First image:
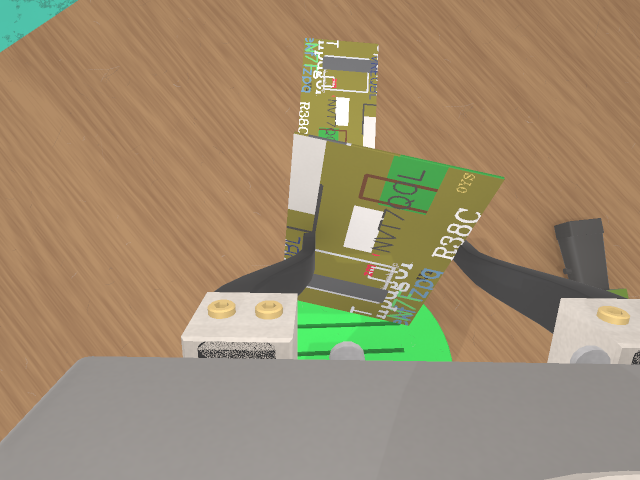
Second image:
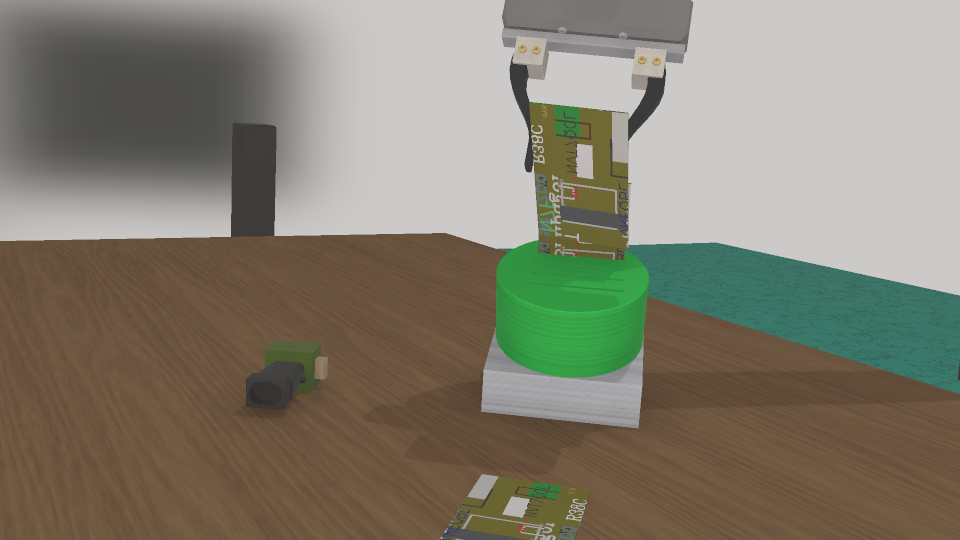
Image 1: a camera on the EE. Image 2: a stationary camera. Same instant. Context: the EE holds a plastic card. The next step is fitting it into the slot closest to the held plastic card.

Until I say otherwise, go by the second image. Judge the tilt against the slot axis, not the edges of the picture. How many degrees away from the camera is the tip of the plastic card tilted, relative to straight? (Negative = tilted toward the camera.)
8°

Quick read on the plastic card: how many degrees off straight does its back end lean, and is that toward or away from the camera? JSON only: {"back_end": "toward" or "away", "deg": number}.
{"back_end": "toward", "deg": 8}

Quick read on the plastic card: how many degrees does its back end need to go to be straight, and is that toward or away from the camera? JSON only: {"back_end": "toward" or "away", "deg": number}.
{"back_end": "away", "deg": 8}

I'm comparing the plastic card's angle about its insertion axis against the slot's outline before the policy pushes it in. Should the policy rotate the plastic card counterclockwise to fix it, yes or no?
Yes.

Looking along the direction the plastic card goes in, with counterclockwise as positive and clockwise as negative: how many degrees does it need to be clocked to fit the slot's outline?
14°

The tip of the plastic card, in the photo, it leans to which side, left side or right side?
right

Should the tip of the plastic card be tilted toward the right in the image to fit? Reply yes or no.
no

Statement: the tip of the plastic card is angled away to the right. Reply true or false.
true

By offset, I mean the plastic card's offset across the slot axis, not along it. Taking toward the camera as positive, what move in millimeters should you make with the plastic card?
2.3 mm

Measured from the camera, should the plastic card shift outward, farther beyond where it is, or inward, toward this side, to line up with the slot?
Inward

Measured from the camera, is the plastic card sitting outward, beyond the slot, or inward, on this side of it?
Outward

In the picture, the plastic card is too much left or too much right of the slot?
Too much right

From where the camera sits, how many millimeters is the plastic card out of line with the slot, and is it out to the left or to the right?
2.3 mm, to the right

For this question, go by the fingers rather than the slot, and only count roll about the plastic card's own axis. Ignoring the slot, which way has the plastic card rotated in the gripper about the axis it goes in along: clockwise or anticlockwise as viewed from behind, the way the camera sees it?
clockwise
